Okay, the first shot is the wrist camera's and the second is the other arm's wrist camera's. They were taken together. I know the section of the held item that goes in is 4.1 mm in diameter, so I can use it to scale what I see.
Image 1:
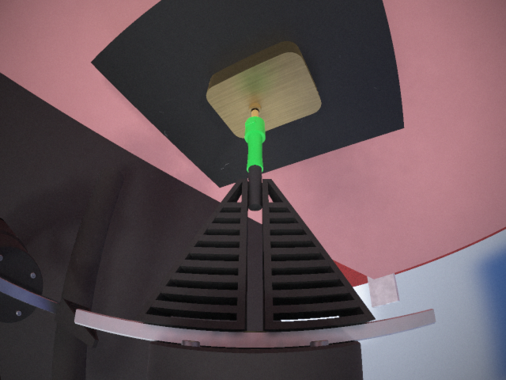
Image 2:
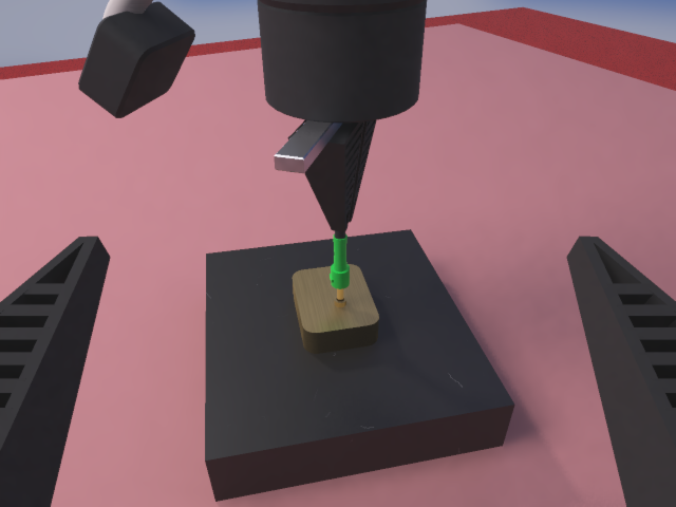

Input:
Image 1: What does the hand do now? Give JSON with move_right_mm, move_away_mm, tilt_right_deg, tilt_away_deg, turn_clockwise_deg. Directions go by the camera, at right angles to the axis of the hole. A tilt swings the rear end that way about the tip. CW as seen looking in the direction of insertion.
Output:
{"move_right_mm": 0.0, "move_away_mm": 0.0, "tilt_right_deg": 0, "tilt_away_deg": 0, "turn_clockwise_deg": 0}
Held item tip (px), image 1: (255, 112)
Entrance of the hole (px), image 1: (255, 111)
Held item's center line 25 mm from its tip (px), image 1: (255, 142)
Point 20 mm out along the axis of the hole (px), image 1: (255, 134)
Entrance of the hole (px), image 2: (340, 299)
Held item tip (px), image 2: (340, 297)
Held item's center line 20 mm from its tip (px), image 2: (340, 269)
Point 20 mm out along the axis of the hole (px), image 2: (340, 271)
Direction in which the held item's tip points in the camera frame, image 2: [0.00, 0.82, 0.58]
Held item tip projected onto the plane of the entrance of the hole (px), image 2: (340, 299)
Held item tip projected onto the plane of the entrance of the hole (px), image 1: (255, 111)
